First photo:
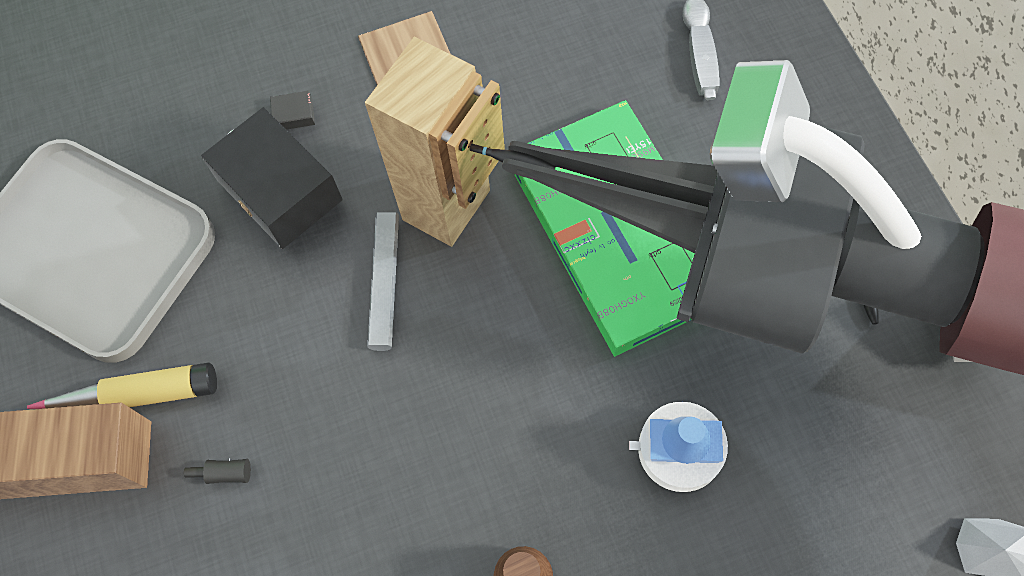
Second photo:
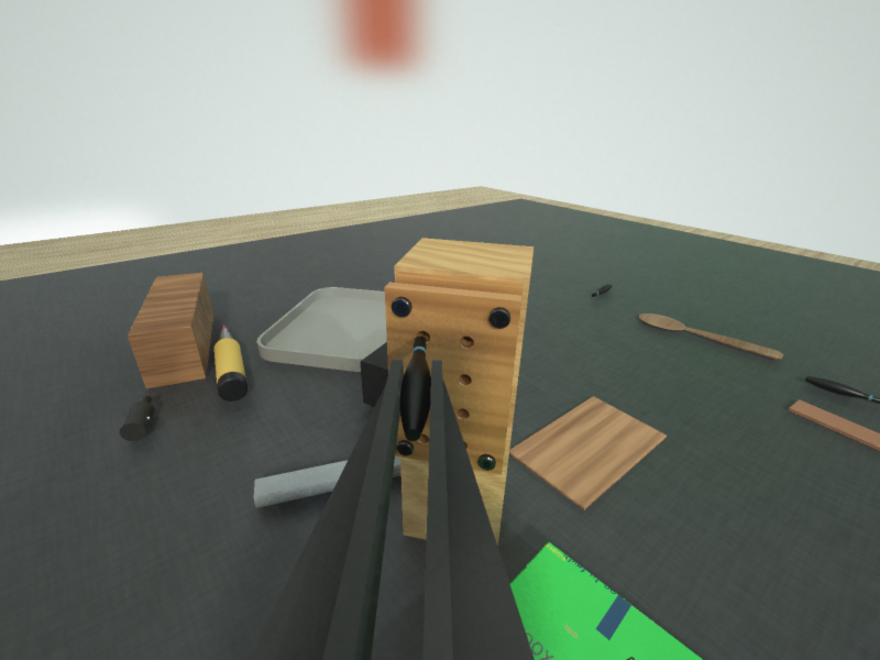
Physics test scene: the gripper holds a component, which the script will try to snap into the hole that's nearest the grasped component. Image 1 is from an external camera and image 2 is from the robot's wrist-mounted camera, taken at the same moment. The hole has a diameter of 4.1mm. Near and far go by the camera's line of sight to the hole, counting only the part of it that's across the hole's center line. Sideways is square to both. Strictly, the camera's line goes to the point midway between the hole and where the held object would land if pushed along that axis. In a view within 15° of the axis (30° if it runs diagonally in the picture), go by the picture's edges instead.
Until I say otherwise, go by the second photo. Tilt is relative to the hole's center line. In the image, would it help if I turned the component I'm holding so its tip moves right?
Yes
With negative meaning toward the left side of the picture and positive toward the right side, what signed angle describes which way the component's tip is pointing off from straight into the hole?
-12°
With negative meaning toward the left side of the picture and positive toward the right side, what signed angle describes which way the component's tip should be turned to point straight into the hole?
+12°
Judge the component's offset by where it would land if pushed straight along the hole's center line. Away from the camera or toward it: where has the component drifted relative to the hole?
Away from it
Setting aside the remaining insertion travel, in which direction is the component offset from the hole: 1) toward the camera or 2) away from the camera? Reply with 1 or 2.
2
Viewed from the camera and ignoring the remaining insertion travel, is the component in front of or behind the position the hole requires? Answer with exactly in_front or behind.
behind
